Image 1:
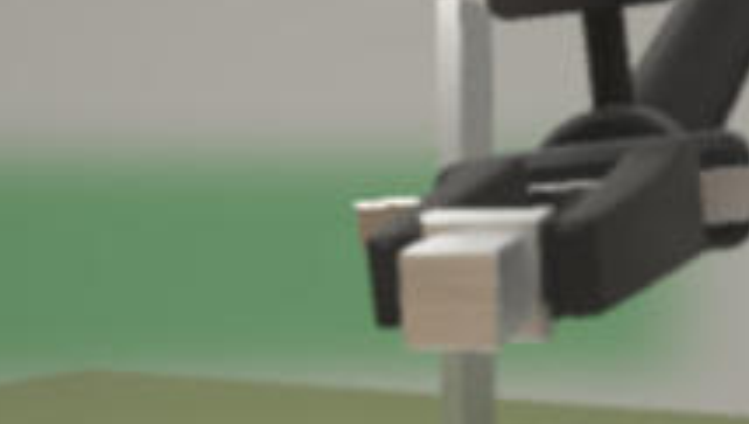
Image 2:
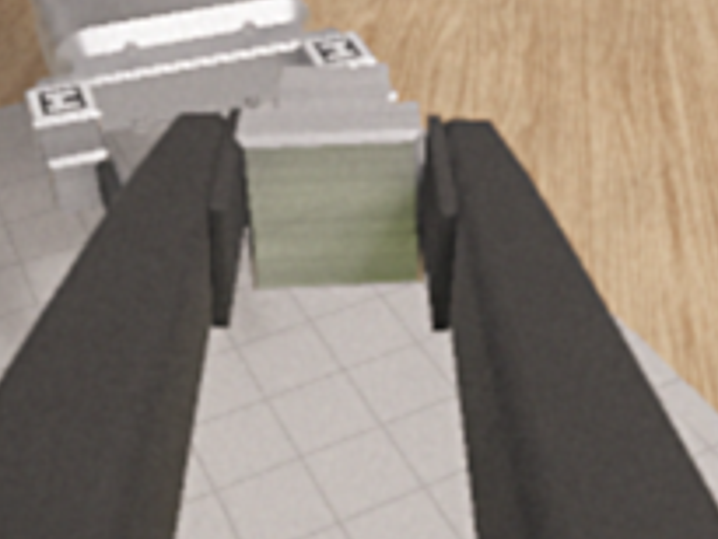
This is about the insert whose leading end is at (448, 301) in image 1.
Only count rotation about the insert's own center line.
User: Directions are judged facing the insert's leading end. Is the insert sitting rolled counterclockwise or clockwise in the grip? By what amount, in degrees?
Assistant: 4° clockwise

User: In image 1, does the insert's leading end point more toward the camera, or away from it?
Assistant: toward
